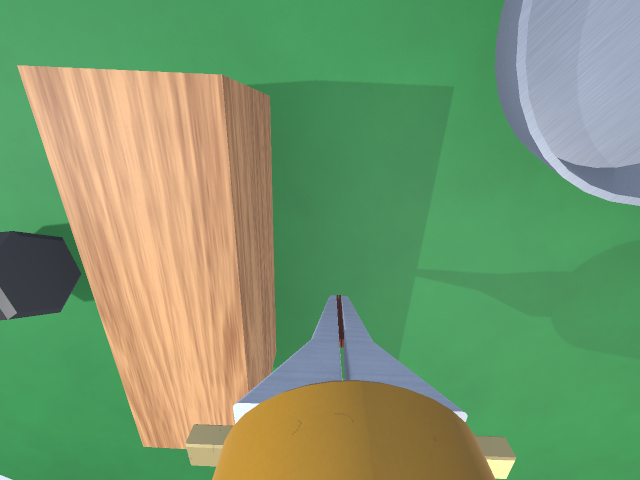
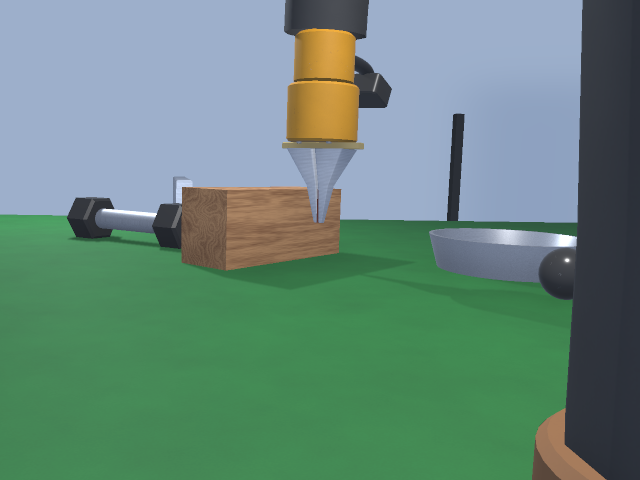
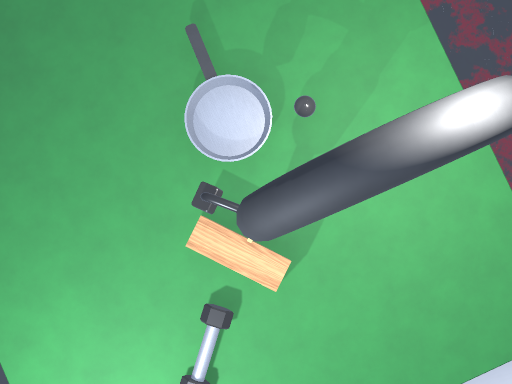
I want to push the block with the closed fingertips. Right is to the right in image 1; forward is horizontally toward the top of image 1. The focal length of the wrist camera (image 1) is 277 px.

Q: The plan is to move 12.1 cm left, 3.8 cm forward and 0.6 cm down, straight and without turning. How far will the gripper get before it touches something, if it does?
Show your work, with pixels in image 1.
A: Path of the gripper's tip: (338, 298) to (93, 222)
Height above the table: 4.2 cm to 3.6 cm
After 3.1 cm, a finger hits the block at (241, 310).
Answer: About 3.1 cm
